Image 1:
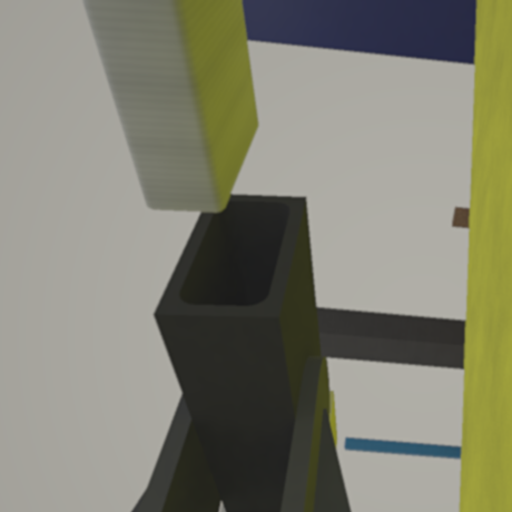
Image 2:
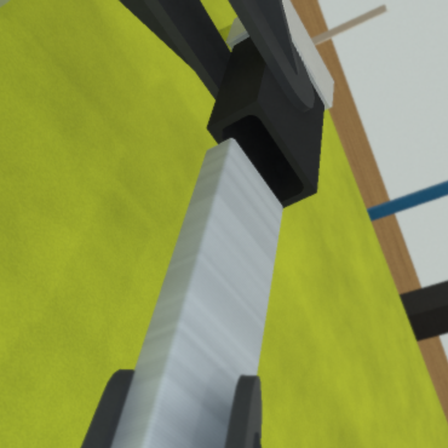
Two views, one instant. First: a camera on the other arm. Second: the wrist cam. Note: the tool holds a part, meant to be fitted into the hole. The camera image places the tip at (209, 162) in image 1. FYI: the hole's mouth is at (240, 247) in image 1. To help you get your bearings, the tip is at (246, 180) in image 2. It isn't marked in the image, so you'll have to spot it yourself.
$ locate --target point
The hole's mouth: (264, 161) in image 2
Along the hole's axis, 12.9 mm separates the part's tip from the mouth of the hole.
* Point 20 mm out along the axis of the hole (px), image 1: (205, 73)
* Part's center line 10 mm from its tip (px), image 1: (186, 54)
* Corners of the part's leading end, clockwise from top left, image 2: (204, 150), (233, 136), (284, 208), (257, 220)
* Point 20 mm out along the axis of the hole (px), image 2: (253, 216)
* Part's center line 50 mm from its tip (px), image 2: (201, 371)
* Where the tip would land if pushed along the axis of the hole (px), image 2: (253, 146)
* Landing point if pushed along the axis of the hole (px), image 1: (232, 268)
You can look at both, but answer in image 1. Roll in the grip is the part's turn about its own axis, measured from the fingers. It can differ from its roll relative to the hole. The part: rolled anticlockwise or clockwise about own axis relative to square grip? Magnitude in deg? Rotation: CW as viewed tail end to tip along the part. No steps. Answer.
Anticlockwise, 32 degrees
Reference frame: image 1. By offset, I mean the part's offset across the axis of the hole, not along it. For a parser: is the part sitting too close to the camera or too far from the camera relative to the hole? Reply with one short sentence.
It is too close to the camera.
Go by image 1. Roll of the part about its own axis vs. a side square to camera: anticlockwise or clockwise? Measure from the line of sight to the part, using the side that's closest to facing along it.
Clockwise
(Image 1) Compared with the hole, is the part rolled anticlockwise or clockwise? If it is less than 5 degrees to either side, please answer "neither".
neither
